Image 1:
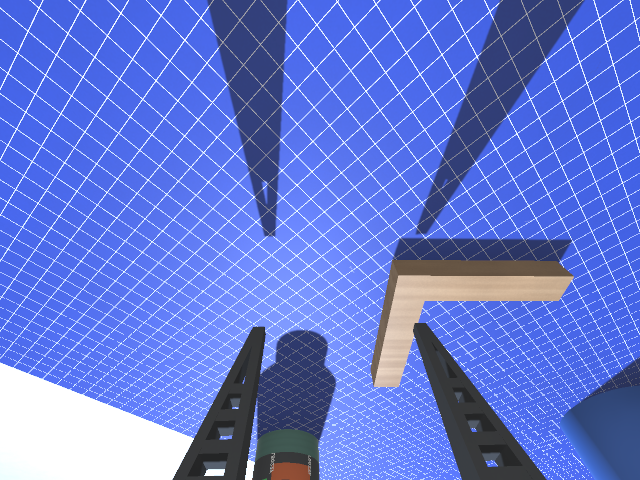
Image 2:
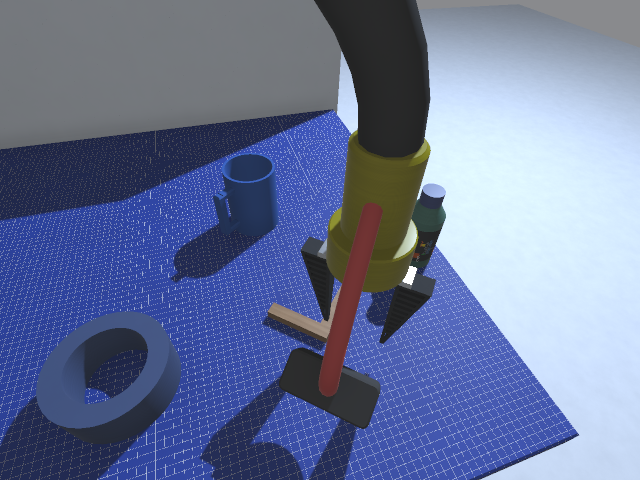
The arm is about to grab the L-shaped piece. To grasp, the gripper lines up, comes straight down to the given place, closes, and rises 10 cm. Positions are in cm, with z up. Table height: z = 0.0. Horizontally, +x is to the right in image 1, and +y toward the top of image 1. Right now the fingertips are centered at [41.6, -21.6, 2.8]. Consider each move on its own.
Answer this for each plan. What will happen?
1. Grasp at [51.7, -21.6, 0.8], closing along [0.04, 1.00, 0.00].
It's held firmly, and lifts cleanly.
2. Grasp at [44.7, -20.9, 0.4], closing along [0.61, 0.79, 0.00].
It slips out as the fingers close.
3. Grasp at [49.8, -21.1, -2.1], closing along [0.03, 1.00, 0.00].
A finger hits the table on the way in.
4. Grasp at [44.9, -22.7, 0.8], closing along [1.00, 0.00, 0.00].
It's held firmly, and lifts cleanly.
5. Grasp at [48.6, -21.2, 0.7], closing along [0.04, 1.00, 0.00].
It's held firmly, and lifts cleanly.
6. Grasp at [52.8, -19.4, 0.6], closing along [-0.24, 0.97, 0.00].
The fingers miss it, and close on air.
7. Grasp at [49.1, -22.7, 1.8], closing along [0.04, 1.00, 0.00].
The fingers miss it, and close on air.
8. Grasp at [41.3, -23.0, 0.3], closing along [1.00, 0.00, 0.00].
A finger hits the L-shaped piece on the way in.
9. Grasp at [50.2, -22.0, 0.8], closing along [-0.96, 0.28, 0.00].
A finger hits the L-shaped piece on the way in.
